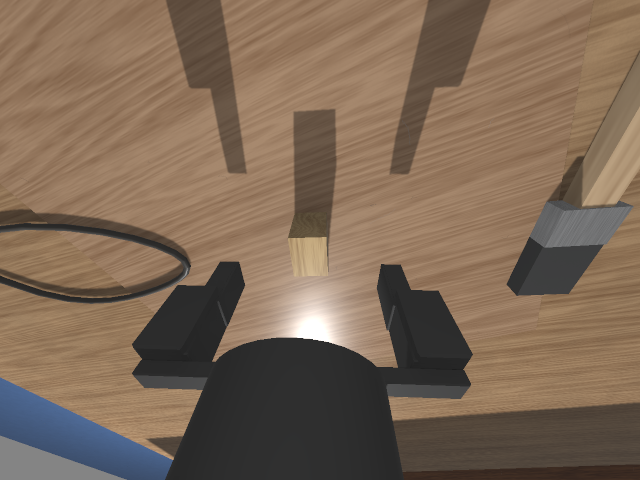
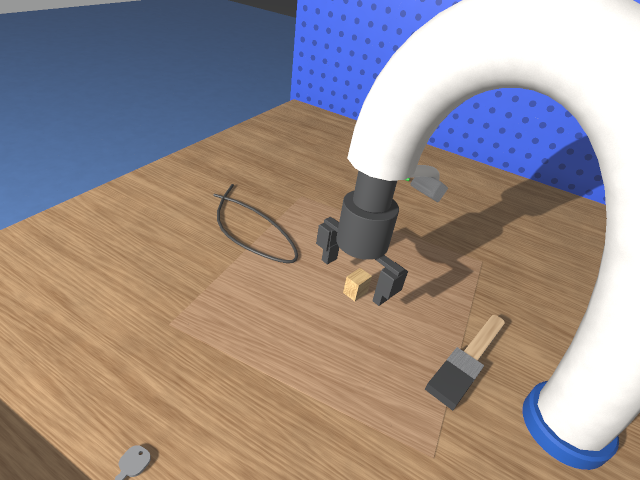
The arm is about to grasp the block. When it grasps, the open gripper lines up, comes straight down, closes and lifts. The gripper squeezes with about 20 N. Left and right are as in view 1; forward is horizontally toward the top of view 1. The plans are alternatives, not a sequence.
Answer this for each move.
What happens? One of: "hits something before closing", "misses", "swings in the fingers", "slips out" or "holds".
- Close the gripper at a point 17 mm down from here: holds
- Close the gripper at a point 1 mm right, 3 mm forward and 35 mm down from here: hits something before closing
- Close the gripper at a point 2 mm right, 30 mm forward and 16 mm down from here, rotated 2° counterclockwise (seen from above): holds
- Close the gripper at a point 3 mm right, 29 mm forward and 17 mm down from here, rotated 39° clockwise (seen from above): slips out
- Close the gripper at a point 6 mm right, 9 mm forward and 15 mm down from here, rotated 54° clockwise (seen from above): holds
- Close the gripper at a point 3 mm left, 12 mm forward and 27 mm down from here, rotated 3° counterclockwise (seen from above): holds
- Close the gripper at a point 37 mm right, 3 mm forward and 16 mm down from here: hits something before closing
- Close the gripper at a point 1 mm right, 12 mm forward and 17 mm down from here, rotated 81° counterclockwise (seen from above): holds
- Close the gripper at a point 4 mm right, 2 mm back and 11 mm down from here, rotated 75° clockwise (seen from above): holds
